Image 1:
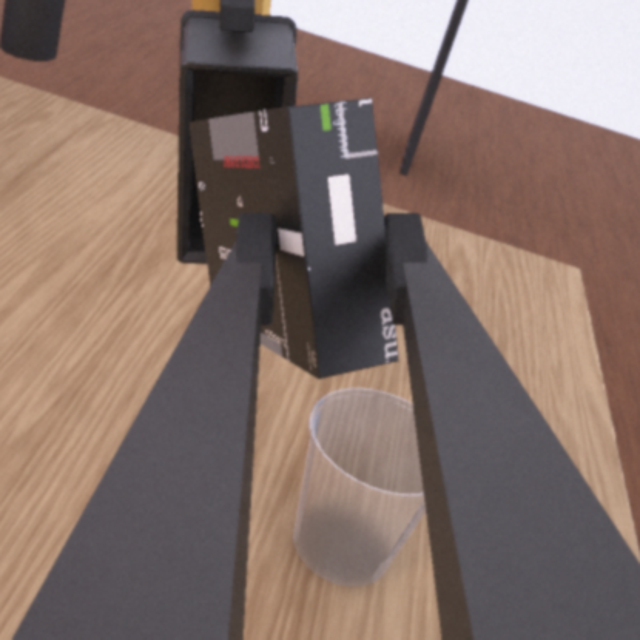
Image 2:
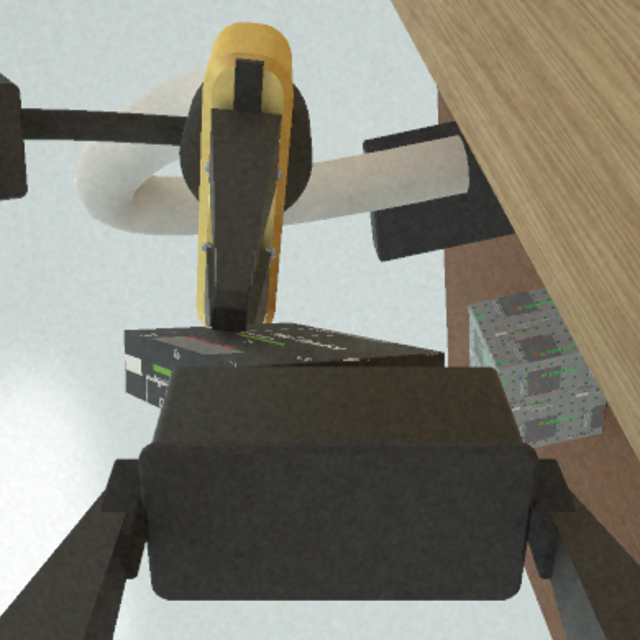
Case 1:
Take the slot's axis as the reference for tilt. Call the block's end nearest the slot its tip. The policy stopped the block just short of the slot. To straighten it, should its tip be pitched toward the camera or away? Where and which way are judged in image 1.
Its tip should be pitched toward the camera.
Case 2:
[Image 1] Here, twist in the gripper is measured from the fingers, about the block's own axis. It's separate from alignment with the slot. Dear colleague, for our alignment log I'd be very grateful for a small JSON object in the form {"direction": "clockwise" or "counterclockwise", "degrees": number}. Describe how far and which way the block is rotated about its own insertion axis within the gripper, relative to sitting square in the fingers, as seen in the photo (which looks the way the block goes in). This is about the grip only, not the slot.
{"direction": "counterclockwise", "degrees": 7}
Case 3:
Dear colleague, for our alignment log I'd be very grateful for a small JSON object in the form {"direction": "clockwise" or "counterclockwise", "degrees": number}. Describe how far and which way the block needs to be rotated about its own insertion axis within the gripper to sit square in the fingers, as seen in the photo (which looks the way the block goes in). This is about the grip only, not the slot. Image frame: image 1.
{"direction": "clockwise", "degrees": 7}
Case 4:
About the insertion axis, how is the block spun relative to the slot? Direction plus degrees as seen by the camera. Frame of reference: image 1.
CCW 6°
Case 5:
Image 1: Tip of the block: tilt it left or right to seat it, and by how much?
Right by 17°
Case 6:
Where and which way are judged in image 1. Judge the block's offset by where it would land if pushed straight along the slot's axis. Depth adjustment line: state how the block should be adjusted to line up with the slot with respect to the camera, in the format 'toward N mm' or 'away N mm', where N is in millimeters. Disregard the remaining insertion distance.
toward 4.5 mm
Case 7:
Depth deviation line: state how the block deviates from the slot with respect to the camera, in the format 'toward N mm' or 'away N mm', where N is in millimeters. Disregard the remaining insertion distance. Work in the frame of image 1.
away 4.5 mm
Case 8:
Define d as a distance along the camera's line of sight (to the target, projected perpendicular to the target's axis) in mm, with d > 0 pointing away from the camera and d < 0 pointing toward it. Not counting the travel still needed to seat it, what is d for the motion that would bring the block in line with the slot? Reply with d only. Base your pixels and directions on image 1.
-4.5
